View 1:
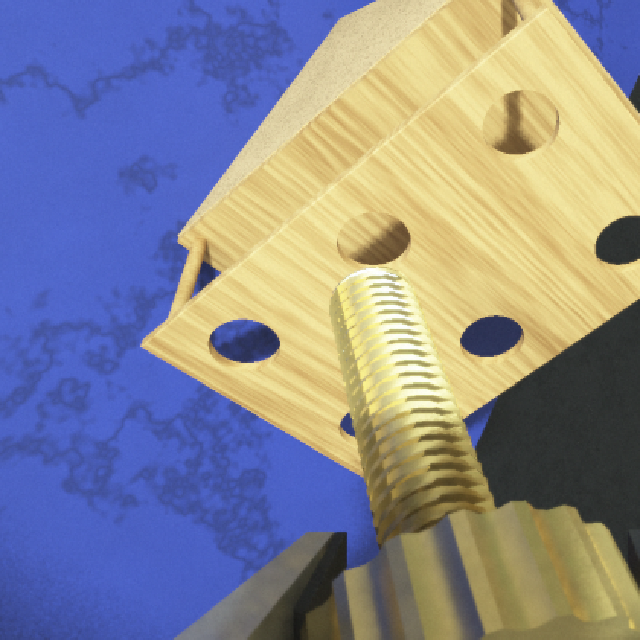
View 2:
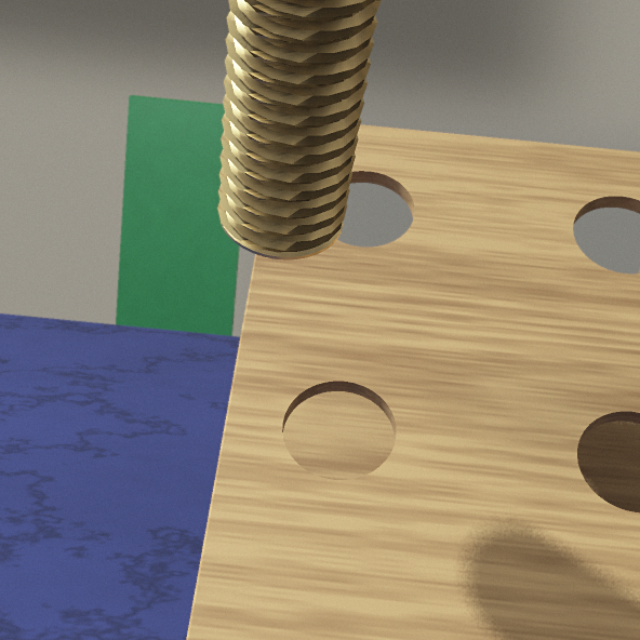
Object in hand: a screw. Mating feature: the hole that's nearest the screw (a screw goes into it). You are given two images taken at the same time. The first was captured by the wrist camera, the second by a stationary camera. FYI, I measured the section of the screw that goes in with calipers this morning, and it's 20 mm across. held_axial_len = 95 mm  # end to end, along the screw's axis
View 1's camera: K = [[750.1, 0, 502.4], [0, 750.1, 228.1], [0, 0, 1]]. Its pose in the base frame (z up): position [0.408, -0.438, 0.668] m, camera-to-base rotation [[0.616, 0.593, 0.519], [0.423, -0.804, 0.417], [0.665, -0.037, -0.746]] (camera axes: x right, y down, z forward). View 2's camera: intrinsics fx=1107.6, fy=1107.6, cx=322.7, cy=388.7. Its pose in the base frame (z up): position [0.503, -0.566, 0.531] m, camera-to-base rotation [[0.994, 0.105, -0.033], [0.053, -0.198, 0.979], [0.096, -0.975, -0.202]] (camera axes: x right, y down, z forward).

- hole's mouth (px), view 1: (374, 243)
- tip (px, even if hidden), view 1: (372, 300)
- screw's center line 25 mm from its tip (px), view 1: (393, 372)
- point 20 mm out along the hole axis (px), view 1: (375, 286)
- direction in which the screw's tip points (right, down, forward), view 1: [-0.31, -0.50, 0.81]
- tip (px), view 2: (281, 219)
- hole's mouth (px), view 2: (339, 429)
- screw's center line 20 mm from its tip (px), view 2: (292, 112)
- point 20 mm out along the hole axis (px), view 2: (344, 370)
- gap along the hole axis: 45 mm
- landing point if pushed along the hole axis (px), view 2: (282, 377)
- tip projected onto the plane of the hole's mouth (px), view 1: (370, 196)

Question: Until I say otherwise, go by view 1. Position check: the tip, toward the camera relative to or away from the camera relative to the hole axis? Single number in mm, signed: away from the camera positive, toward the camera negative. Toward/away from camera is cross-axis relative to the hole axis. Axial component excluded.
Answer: -16

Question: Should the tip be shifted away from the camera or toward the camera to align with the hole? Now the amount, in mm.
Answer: 16 mm away

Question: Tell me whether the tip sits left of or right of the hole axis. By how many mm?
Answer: 1 mm left

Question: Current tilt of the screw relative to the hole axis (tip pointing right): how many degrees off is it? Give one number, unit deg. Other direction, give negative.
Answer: -9

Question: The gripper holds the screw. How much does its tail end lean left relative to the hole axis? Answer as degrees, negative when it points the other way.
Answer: -9

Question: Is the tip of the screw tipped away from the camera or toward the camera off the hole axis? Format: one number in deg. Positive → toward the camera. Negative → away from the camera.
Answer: -3

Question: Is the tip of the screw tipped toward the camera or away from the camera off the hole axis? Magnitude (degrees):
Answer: 3° away
